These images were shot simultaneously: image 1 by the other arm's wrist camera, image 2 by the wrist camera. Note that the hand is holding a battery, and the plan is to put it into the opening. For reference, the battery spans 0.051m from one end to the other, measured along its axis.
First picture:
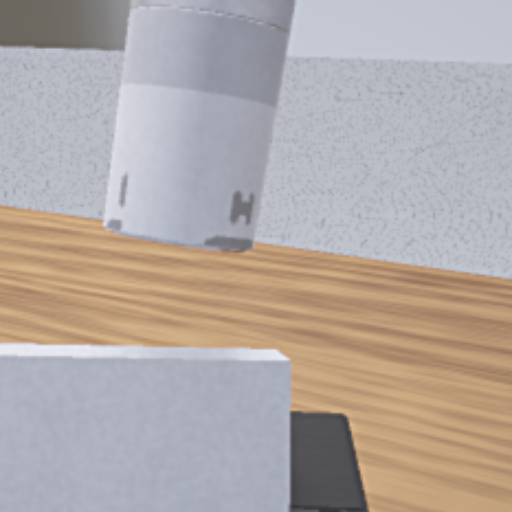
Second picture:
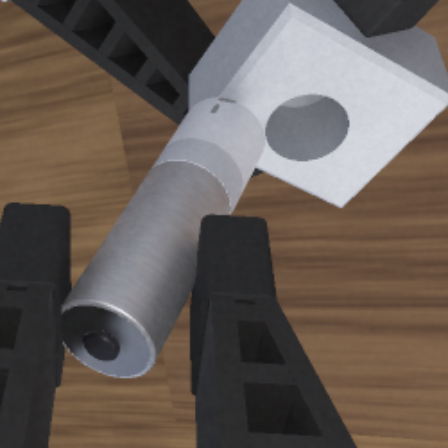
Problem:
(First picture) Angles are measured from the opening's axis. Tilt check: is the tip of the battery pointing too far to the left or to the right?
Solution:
left
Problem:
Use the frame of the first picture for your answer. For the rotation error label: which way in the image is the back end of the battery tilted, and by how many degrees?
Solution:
Right, 7.8°
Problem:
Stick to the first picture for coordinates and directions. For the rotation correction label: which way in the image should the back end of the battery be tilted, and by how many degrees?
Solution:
Left, 7.8°
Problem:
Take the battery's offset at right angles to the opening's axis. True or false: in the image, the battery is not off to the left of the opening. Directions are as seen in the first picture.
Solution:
True
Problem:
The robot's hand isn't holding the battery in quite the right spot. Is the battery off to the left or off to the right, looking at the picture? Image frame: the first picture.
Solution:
It's off to the right.
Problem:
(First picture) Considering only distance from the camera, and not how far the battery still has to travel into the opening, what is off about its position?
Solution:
It is too close to the camera
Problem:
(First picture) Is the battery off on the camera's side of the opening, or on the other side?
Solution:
the camera's side
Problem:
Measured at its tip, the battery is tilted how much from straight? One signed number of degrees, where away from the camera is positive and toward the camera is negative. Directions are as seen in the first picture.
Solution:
+19.0°
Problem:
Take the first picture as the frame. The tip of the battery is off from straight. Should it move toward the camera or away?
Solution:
toward
